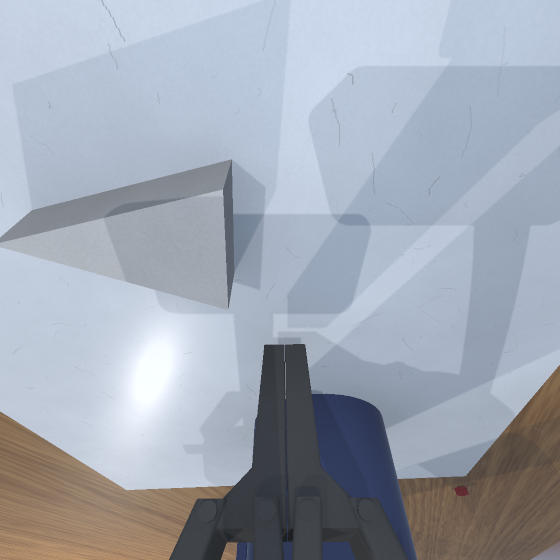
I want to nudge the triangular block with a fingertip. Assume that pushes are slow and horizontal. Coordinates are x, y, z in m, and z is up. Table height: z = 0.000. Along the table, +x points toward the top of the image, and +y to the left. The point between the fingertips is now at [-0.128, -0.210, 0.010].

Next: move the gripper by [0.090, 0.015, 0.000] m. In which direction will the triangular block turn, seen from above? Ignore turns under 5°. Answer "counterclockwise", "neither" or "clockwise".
counterclockwise

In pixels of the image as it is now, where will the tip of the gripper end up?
[218, 121]

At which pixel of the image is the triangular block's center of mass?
[159, 235]

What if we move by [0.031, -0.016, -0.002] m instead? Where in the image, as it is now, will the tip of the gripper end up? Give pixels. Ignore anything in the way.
[332, 303]
